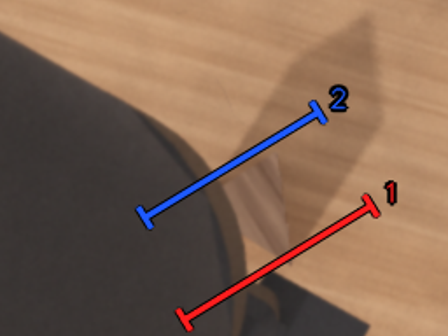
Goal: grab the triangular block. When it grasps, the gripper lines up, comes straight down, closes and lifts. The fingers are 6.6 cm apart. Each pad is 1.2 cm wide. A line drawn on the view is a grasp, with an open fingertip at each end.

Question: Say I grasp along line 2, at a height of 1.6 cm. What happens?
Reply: It's held firmly, and lifts cleanly.
